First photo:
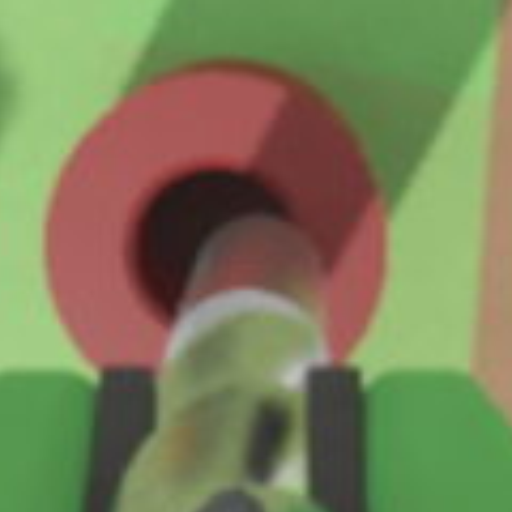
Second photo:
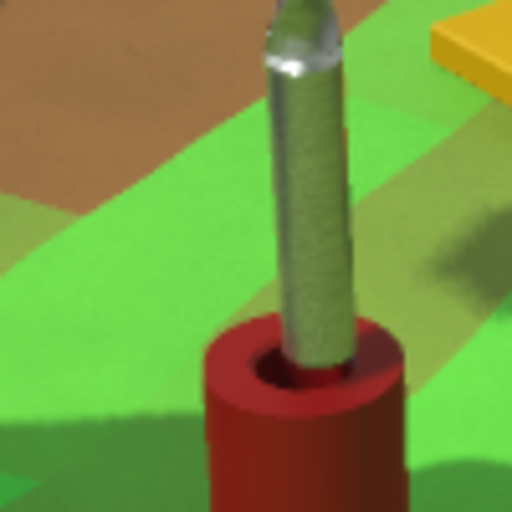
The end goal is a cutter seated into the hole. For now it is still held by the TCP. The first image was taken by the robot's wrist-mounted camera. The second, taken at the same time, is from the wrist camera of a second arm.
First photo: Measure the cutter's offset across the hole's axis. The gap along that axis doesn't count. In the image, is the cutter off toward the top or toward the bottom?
Bottom
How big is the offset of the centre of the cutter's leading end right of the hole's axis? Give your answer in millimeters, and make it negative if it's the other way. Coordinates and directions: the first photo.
2.4
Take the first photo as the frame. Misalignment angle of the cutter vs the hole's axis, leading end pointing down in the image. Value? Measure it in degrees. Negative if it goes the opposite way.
-1
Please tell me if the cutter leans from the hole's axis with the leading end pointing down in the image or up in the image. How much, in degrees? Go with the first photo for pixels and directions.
up, 1°
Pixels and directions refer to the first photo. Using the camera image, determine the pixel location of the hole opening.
(215, 250)
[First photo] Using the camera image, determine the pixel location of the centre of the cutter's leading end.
(259, 279)
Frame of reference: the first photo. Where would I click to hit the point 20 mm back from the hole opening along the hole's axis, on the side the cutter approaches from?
(201, 295)
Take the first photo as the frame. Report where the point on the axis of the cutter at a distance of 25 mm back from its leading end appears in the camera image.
(249, 351)
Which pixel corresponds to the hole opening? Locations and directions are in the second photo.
(303, 361)
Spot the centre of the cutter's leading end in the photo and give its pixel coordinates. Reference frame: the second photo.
(320, 353)
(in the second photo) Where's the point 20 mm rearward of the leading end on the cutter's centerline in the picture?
(309, 162)
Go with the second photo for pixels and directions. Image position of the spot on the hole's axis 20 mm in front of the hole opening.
(294, 172)
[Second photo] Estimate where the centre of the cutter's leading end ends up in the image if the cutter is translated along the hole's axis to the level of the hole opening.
(320, 373)
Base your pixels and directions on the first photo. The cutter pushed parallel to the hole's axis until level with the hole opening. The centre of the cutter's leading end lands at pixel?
(260, 274)
